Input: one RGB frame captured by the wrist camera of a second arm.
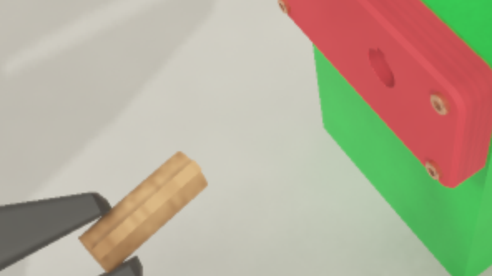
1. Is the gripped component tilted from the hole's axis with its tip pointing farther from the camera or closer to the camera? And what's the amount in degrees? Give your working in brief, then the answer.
If it were straight, the gripped component would be seen about 85° from end-on
It's seen about 76° from end-on
Its back end leans 85 - 76 = 9° closer to the camera, so its tip points farther from the camera
So: 9° farther
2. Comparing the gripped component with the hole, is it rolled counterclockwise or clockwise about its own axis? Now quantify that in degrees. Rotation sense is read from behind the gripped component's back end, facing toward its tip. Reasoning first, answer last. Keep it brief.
Across its tip, its midline runs from (177, 151) to (207, 186)
Matched to the hole, that would run from (177, 156) to (207, 182)
So it's rolled about 32° clockwise
So: 32° clockwise
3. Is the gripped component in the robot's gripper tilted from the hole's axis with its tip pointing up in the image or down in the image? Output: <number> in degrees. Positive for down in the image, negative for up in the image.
-9
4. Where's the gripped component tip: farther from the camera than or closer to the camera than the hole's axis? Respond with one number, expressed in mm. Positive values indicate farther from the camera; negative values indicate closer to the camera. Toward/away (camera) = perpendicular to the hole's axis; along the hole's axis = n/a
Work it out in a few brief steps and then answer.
Tip at (192, 168), hole at (380, 68)
Gap along the axis ≈ 45.5 mm
Pushed straight in, it lands at (378, 56)
Its miss has a component of 3.9 px closer to the camera
Scale that way ≈ 1.69 px/mm
Offset = 3.9 / 1.69 = 2.3 mm
So: -2.3
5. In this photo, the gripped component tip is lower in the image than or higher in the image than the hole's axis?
higher
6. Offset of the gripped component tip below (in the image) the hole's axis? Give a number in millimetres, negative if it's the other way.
-2.4
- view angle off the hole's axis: 69°
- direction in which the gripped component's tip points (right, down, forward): [0.63, -0.60, 0.49]
